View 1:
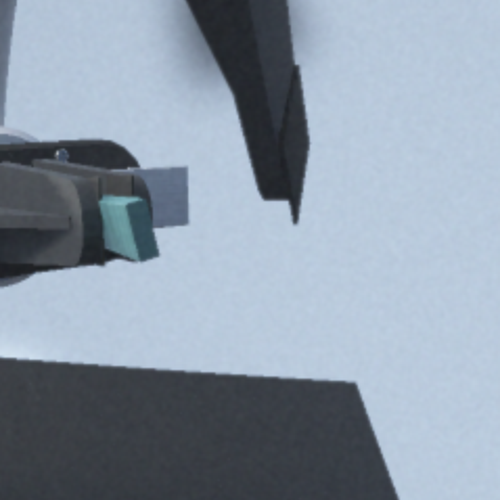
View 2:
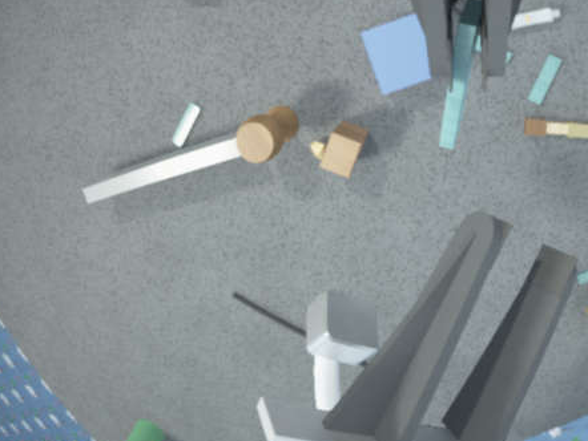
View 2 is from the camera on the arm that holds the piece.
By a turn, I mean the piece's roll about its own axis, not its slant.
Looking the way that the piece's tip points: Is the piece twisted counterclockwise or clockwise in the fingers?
Clockwise
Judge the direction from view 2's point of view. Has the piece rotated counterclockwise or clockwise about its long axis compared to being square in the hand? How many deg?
Clockwise, 12 deg
